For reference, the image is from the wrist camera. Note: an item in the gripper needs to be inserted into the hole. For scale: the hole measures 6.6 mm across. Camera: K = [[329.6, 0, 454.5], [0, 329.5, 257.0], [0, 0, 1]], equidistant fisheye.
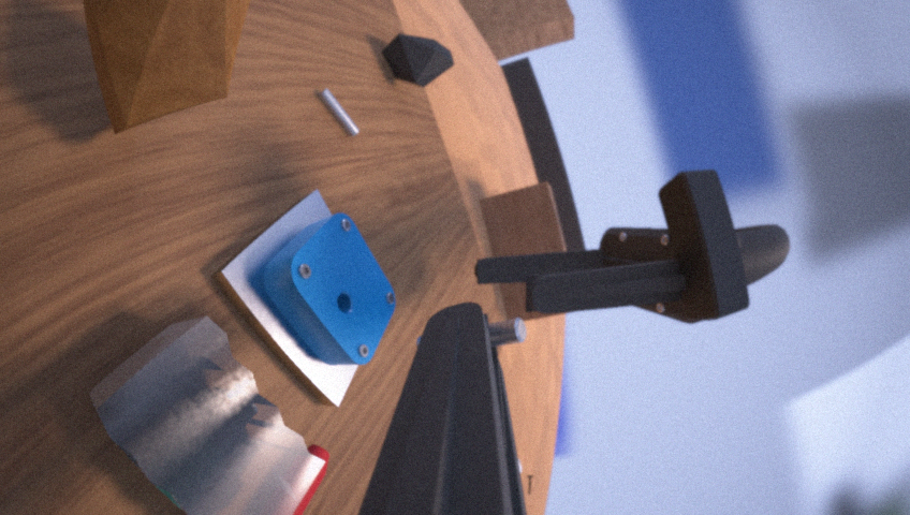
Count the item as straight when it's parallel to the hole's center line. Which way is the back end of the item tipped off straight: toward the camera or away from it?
The back end is tipped toward the camera.
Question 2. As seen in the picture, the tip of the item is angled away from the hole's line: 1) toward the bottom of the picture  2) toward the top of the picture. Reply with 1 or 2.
1
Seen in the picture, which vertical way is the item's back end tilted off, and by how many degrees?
Up, 2°
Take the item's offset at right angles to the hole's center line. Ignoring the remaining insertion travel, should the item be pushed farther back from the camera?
Yes.
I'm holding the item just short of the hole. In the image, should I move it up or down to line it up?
up
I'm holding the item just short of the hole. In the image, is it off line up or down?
down
